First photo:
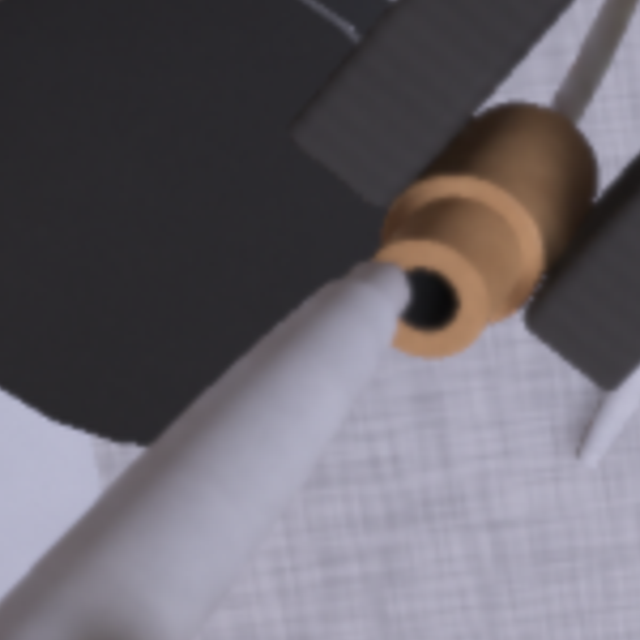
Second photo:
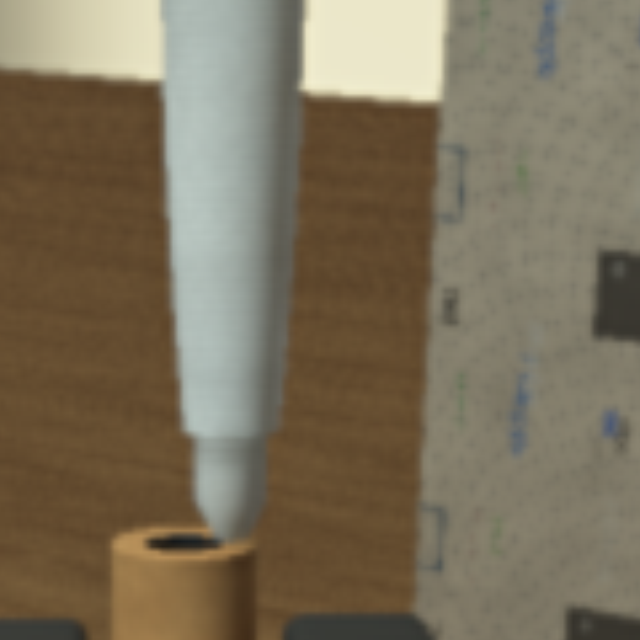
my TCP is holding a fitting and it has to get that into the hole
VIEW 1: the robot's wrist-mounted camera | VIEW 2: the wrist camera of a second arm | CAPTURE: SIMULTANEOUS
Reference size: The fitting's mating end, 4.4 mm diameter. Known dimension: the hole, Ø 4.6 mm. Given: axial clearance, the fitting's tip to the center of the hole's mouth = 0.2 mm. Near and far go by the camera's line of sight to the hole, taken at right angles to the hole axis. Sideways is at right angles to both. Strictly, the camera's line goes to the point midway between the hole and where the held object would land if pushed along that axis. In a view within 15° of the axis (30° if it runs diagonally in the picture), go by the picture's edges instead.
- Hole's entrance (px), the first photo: x=424, y=299
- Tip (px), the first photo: x=390, y=274
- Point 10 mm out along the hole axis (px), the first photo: x=371, y=367
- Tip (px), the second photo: x=231, y=539
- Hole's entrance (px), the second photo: x=184, y=542
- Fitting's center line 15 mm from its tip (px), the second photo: x=232, y=291
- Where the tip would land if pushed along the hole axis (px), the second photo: x=231, y=541
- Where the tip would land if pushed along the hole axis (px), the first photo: x=391, y=273
